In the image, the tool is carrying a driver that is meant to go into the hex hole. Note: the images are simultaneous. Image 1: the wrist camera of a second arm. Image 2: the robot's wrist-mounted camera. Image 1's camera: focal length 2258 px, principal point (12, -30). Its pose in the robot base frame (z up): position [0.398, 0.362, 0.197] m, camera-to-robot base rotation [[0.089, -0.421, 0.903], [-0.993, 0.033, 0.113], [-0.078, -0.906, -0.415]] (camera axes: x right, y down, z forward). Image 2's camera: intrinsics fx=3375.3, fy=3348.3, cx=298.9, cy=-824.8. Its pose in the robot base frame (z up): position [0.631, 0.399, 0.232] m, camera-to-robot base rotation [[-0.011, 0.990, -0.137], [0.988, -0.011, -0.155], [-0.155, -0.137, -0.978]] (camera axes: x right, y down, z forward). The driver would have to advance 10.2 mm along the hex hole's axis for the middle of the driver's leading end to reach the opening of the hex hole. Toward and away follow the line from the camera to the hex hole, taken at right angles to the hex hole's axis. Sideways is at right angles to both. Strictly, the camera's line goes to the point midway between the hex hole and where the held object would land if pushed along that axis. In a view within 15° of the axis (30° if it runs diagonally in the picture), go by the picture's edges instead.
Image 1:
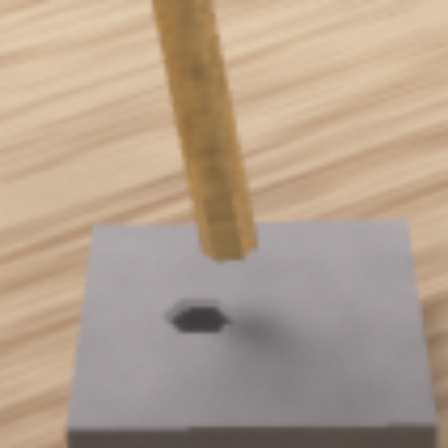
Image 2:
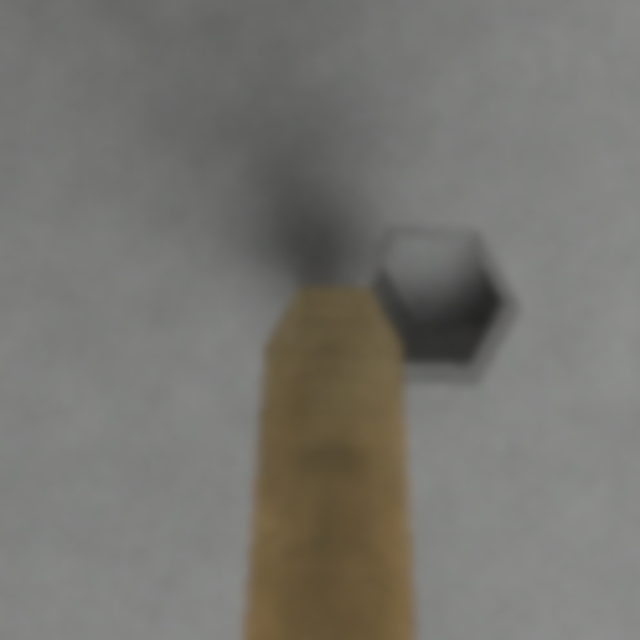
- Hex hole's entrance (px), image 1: (200, 315)
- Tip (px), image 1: (230, 251)
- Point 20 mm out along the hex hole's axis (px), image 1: (194, 188)
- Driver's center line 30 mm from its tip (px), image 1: (192, 53)
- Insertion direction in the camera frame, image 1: [0.07, 0.94, 0.35]
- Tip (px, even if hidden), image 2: (333, 343)
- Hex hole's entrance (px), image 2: (432, 305)
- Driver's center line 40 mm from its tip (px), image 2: (329, 624)
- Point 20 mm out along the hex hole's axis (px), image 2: (391, 401)
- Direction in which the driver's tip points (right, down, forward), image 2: [0.01, 0.01, 1.00]
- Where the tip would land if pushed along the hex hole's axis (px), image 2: (357, 297)
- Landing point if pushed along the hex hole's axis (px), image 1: (233, 315)

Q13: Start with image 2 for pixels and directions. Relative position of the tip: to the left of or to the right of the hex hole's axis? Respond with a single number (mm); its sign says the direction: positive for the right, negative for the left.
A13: -4.4

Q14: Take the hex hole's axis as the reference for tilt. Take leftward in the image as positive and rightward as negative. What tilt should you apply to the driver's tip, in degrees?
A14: -9°

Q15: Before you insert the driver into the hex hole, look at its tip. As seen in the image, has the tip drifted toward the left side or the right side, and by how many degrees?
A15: The left side, 9 degrees

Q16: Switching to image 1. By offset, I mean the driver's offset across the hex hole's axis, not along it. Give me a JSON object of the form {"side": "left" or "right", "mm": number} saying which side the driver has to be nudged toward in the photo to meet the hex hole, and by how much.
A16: {"side": "left", "mm": 4.7}

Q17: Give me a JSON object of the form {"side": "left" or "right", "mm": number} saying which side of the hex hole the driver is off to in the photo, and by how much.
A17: {"side": "right", "mm": 4.7}
